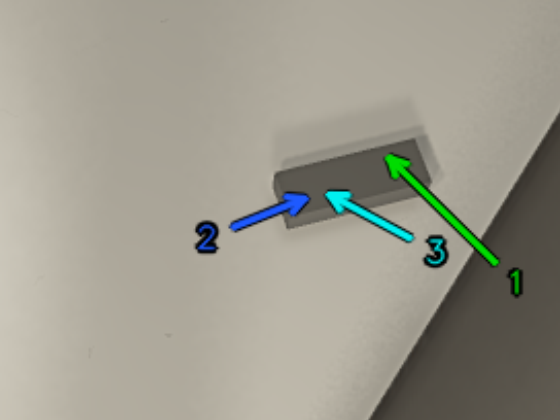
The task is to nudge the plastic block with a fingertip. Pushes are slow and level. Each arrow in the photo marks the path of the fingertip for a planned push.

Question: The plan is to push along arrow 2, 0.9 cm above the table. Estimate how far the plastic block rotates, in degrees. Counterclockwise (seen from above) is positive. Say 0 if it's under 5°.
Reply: 0
